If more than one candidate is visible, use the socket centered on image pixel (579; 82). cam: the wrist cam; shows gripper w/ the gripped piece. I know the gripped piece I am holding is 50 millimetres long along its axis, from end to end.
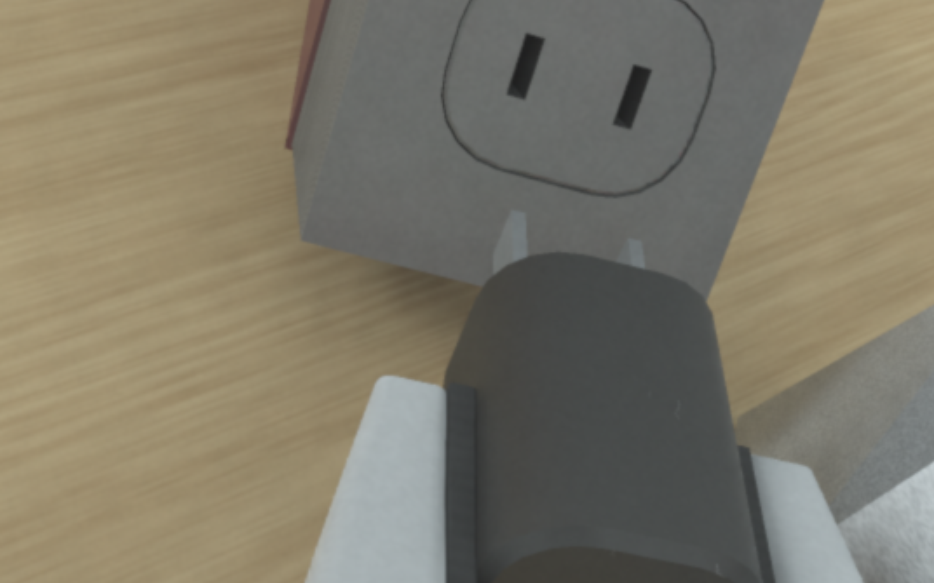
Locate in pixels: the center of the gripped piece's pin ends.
x=566, y=245
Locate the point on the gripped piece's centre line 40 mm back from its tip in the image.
x=589, y=546
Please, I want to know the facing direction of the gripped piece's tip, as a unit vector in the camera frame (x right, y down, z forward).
[0.03, -0.68, 0.73]
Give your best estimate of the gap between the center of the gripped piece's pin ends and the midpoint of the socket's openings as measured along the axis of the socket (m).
0.0144 m
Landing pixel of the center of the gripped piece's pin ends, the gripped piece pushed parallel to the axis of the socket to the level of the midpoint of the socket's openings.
x=541, y=206
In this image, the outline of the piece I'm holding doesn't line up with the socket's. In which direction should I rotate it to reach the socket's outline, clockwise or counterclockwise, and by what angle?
Clockwise, 2°.
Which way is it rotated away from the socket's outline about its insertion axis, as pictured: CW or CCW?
CCW
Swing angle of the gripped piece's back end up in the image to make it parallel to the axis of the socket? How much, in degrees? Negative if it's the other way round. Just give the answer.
21
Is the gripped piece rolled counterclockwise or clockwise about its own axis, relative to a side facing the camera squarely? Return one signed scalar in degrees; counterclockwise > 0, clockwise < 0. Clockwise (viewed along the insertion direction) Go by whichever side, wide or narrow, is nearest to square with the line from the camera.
-23
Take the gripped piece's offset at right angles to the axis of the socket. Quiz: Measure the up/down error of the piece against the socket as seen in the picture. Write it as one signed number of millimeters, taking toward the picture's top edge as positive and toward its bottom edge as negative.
-14.2 mm
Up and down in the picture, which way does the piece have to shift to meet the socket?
Up
